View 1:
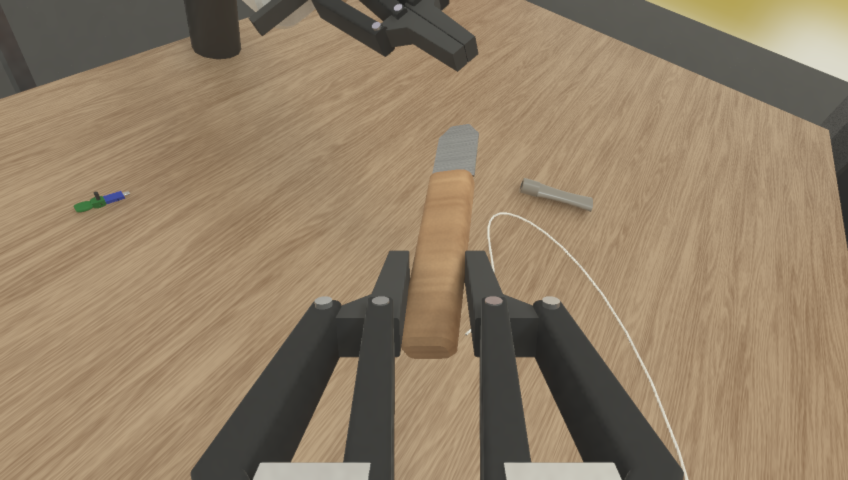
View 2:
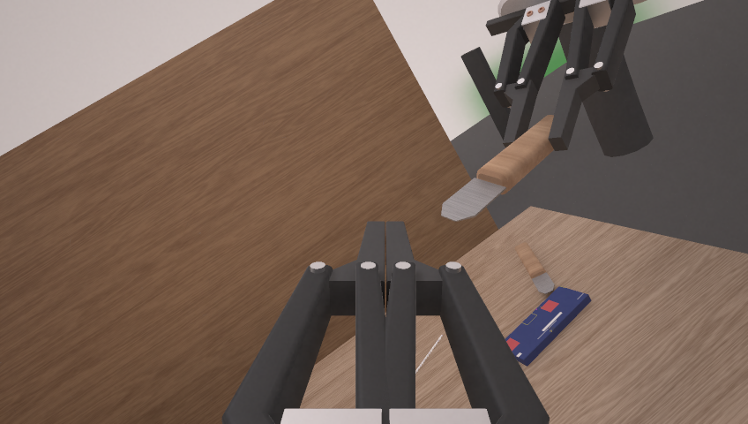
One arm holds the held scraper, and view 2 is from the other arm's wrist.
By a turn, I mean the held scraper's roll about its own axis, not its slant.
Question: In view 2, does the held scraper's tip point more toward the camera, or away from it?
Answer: Toward
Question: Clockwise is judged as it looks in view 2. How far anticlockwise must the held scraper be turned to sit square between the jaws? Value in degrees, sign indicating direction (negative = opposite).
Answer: 16
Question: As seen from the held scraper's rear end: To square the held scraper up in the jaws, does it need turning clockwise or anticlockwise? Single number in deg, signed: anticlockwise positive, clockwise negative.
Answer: -16
